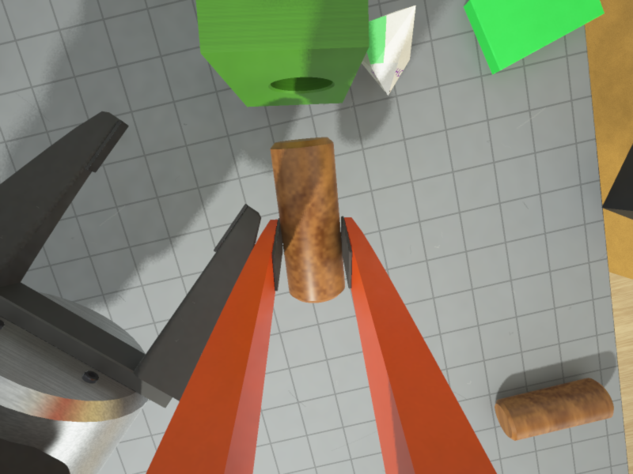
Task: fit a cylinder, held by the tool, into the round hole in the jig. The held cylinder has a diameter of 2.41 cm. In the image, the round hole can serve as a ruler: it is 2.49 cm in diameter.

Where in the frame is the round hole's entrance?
(301, 86)
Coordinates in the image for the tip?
(301, 140)
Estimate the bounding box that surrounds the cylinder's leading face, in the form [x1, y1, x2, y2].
[274, 137, 327, 143]
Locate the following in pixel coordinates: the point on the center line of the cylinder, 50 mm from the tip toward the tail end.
(314, 262)
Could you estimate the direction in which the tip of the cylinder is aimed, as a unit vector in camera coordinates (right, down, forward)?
[-0.10, -0.95, -0.30]
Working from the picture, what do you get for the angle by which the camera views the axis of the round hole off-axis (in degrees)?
77 degrees
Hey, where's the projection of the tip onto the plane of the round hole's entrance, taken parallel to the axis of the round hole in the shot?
(298, 77)
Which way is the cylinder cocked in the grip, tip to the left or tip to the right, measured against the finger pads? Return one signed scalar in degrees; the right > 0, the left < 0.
-4
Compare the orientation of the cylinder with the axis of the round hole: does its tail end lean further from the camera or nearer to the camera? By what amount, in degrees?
Further, 8 degrees
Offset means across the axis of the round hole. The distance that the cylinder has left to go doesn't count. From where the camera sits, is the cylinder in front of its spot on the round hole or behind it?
in front
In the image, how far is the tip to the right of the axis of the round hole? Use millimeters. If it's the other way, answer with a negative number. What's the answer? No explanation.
-1.2
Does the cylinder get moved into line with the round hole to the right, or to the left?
right
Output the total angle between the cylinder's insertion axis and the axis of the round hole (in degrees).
9 degrees
